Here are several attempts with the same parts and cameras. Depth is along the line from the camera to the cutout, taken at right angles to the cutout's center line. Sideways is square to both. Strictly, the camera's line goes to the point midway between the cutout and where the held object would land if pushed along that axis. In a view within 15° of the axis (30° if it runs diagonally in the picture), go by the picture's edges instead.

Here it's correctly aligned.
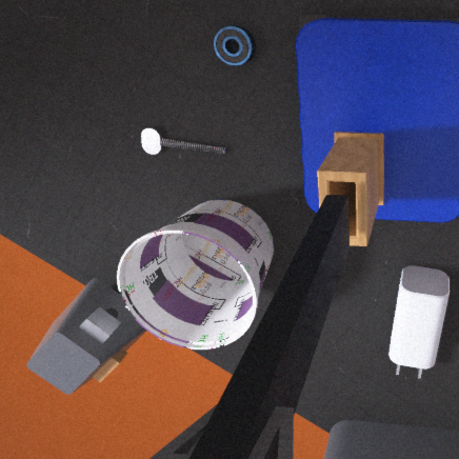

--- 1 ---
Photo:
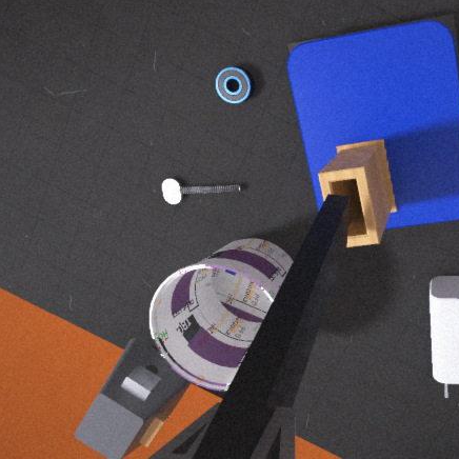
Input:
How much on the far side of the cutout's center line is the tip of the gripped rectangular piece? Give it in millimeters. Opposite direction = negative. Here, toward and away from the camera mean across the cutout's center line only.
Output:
1.6
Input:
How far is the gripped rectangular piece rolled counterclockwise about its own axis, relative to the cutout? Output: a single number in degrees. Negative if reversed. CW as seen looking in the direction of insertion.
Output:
-16
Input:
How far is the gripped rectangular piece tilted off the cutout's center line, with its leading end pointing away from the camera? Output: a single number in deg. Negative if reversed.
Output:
-5
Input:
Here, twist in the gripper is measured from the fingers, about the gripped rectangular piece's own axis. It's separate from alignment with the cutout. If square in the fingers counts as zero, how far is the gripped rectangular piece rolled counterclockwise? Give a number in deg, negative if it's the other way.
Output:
-5
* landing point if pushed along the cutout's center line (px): (344, 210)

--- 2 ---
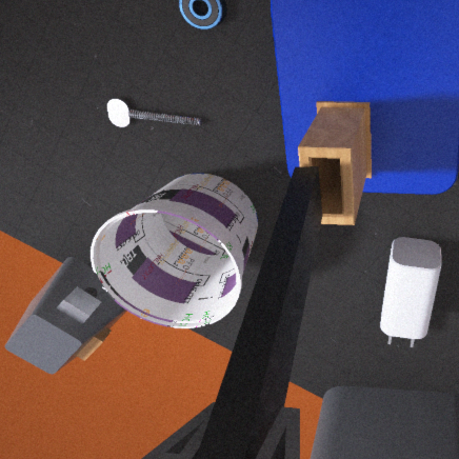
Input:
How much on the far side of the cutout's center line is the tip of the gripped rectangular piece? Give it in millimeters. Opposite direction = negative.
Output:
3.7
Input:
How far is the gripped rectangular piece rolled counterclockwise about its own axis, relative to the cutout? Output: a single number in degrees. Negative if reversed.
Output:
0
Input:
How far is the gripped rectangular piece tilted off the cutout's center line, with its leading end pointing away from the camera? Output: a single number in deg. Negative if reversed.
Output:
-1
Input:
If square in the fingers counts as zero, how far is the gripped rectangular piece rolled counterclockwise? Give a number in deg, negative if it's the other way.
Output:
0
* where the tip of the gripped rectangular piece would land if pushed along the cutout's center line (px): (309, 190)

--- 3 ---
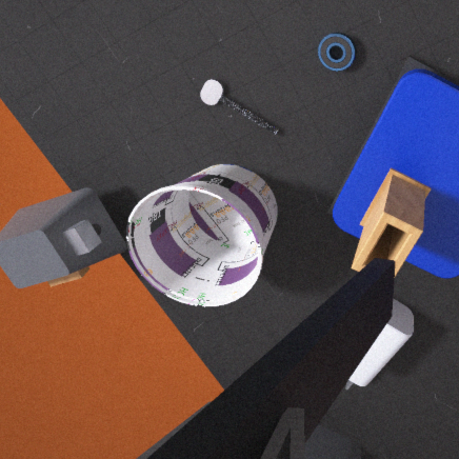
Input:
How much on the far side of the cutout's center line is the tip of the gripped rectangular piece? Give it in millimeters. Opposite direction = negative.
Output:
-1.1
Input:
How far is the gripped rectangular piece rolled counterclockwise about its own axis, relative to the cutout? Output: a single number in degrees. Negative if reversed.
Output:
27
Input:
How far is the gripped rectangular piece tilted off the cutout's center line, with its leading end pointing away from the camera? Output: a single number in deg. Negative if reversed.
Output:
16
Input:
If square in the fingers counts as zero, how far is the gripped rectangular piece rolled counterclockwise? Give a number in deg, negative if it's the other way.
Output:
-2
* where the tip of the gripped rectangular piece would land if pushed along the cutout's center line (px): (390, 249)

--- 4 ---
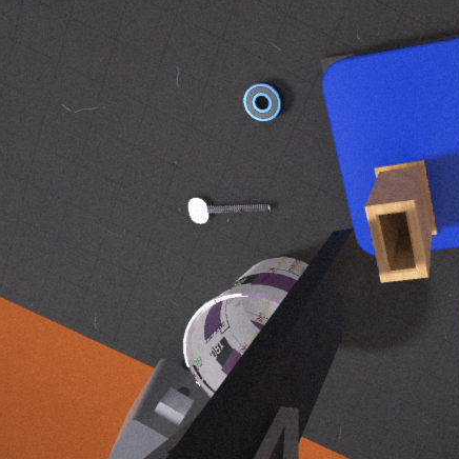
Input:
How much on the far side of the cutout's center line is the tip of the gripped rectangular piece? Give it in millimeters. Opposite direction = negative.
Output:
10.7
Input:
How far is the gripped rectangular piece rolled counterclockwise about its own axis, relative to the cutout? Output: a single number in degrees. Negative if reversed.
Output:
2
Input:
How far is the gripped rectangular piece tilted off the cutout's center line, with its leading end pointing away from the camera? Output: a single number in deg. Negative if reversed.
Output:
5
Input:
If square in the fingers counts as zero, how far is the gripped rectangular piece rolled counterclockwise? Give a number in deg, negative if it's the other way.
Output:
13
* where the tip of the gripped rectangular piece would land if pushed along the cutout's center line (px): (350, 254)
